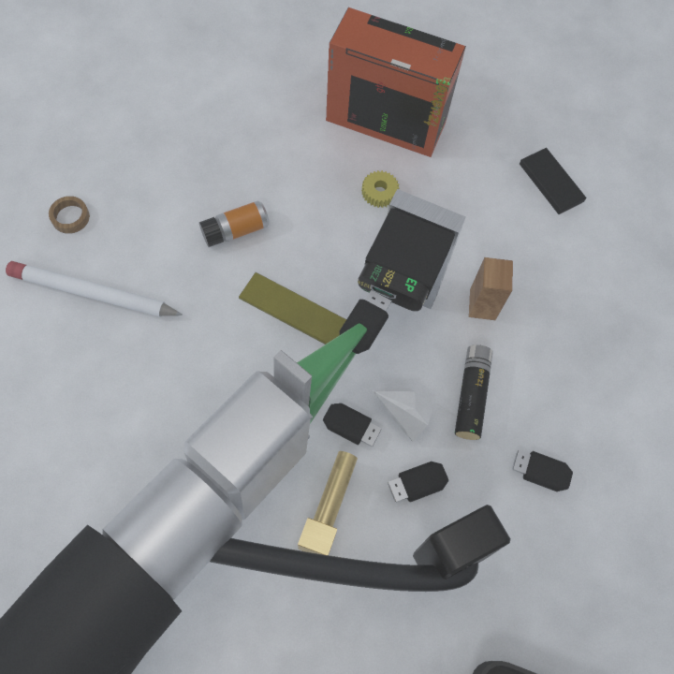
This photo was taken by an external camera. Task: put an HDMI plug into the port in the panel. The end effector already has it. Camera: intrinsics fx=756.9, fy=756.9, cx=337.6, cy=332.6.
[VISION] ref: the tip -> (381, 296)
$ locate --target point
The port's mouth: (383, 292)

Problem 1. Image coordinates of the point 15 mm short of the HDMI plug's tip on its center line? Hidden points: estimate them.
(369, 316)
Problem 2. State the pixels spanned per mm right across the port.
1.7
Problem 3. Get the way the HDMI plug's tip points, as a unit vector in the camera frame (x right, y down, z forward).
[0.50, -0.79, 0.36]
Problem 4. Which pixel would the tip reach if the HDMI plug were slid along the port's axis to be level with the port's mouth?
(383, 292)
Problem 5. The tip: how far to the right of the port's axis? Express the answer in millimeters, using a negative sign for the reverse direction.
0.1
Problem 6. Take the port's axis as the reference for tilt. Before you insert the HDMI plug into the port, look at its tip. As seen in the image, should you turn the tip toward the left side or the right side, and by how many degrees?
The left side, 5 degrees
